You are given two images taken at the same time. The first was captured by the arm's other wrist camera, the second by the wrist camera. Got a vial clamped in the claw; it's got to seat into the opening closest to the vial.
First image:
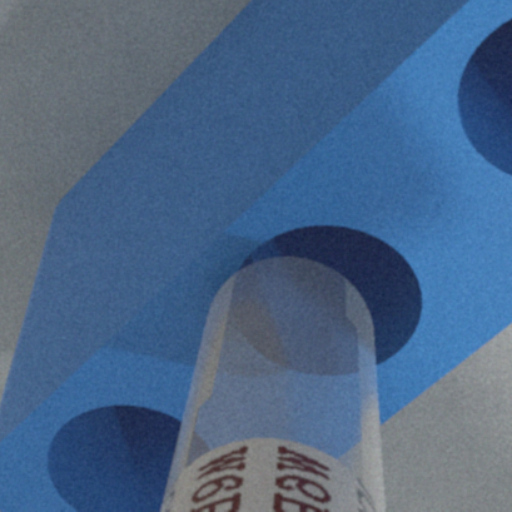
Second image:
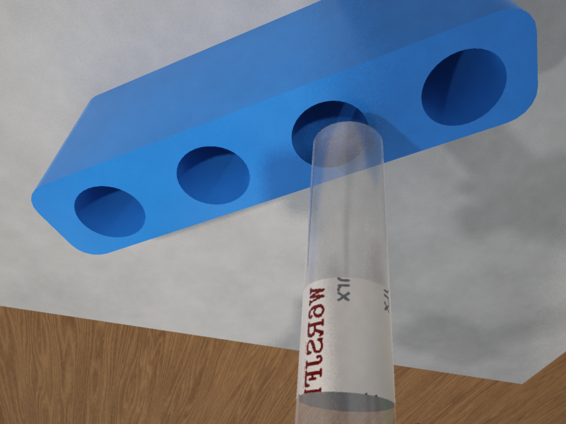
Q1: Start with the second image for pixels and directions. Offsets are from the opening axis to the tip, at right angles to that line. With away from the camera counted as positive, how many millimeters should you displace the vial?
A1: -2.2 mm

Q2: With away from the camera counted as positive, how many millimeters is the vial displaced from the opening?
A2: 2.2 mm

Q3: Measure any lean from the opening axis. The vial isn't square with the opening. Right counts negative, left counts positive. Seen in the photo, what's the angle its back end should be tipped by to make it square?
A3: -10°

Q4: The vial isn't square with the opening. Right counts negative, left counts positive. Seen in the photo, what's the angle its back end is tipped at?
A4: 10°

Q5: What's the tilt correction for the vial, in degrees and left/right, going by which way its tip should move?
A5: 10° left

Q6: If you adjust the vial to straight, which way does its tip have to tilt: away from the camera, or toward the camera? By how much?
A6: Away from the camera, 13 degrees

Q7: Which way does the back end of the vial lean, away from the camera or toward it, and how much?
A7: Away from the camera, 13 degrees.

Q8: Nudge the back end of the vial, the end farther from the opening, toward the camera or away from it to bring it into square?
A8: Toward the camera

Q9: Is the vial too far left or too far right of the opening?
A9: right

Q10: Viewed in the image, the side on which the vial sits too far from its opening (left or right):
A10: Right

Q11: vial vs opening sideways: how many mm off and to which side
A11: 5.9 mm, right
